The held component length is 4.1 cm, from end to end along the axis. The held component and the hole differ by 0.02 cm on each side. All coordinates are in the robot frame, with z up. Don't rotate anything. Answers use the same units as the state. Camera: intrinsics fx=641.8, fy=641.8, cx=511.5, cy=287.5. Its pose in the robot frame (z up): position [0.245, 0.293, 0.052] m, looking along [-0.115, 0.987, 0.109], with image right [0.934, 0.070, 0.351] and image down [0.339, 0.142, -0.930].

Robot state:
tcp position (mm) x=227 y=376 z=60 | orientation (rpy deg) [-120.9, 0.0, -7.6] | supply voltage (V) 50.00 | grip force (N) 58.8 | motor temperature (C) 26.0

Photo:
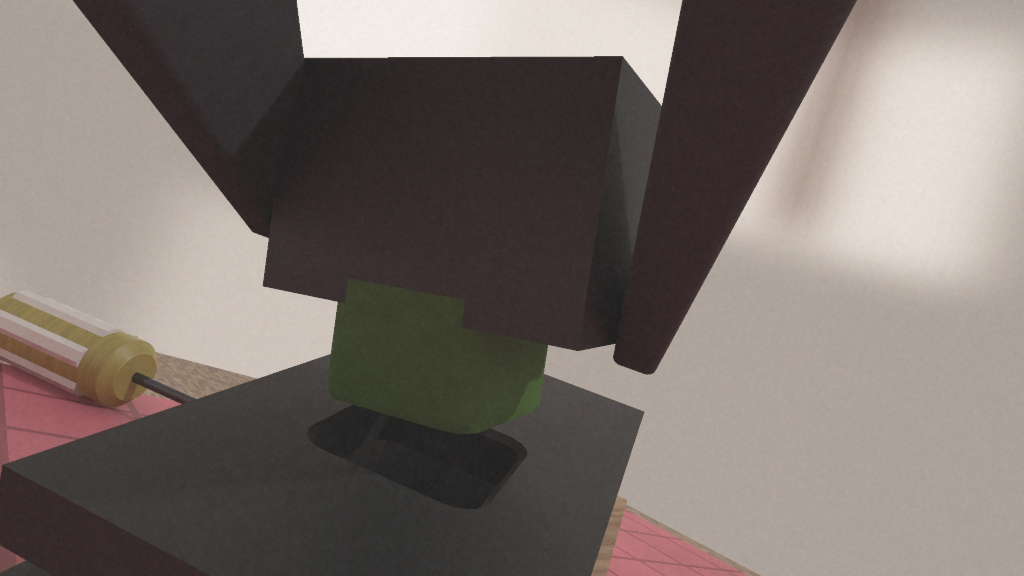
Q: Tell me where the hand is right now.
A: x=227 y=376 z=60
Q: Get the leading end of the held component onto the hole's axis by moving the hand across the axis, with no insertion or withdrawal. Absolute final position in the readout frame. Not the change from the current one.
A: x=227 y=376 z=60
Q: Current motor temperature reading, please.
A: 26.0 C
